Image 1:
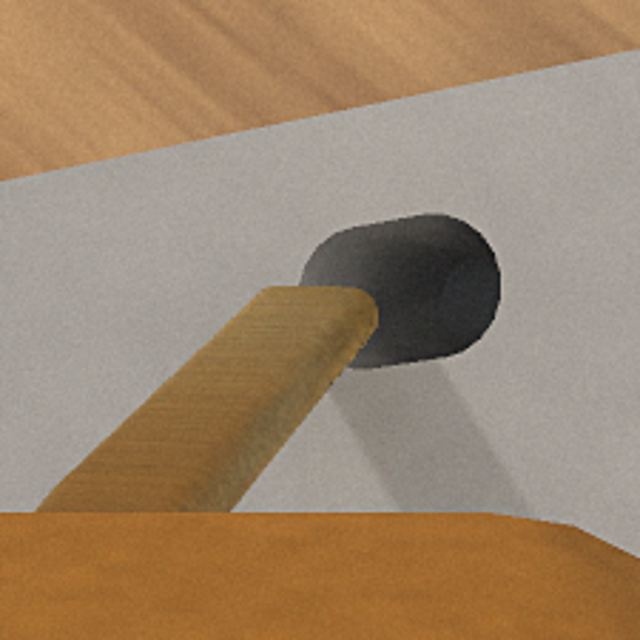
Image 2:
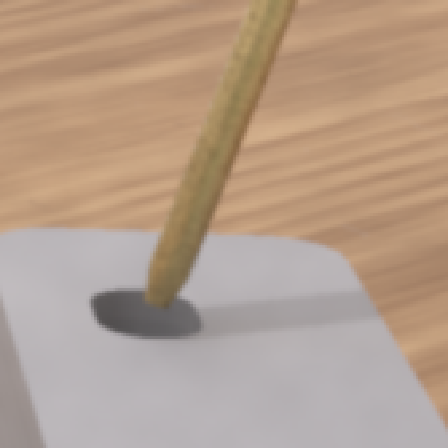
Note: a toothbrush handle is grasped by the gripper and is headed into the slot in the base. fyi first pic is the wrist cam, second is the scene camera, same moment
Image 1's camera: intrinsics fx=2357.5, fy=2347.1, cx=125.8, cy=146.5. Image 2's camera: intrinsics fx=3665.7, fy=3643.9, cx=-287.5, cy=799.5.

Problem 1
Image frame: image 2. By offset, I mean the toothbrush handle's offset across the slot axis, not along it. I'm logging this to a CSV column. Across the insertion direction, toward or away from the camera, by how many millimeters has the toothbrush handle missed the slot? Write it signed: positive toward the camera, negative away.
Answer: 5

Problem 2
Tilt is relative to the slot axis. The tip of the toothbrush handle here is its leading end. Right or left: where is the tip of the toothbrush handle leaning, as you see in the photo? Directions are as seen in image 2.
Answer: left

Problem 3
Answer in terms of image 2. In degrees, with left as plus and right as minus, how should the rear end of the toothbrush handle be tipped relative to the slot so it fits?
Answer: +16°

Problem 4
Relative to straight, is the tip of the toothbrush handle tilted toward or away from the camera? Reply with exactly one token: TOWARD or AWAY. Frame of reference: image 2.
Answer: TOWARD

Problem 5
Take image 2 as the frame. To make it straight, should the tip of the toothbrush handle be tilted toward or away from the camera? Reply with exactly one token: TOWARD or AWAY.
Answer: AWAY

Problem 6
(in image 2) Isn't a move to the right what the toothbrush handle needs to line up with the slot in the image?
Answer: No

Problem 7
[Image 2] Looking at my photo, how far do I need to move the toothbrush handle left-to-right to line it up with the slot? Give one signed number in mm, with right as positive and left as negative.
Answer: -1 mm
